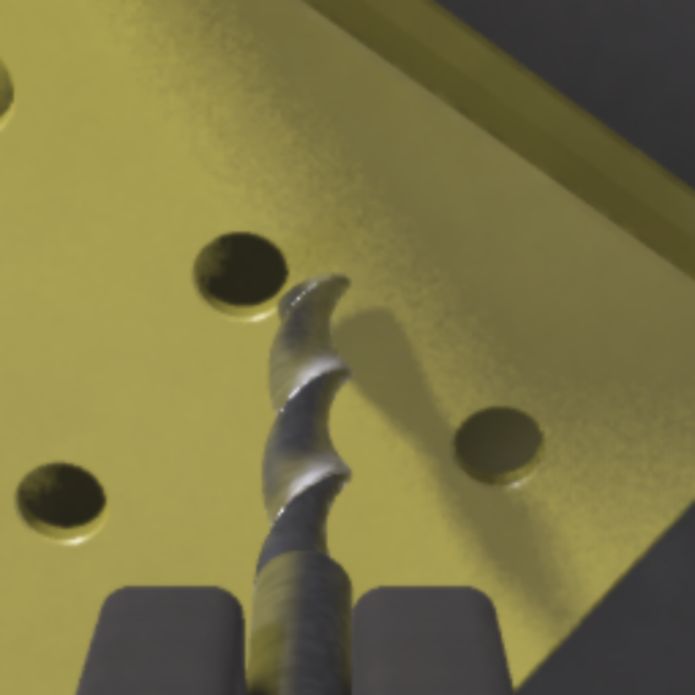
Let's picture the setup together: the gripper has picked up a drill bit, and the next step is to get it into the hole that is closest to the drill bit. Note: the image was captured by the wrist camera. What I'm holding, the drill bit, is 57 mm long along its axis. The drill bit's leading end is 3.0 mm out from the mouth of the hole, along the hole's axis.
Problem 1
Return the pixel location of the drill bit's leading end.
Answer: (313, 295)
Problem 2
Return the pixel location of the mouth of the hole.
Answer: (242, 277)
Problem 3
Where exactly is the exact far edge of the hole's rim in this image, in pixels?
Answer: (240, 319)
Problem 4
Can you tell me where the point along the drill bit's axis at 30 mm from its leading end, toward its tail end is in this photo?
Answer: (303, 576)
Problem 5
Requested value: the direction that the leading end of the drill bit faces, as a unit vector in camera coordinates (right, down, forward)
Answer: [0.00, -0.51, 0.86]
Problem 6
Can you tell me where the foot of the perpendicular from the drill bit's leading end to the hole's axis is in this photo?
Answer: (240, 301)
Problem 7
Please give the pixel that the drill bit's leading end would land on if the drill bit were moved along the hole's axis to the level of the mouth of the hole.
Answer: (314, 271)
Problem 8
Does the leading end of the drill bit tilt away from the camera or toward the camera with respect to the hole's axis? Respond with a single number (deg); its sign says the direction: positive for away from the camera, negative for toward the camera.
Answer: +1
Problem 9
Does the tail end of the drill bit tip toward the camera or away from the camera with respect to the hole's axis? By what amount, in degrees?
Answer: Toward, 1°
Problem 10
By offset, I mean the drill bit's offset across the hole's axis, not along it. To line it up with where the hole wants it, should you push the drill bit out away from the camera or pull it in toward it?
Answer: Push out
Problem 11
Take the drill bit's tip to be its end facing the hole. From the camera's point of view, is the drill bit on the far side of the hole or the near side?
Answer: The near side
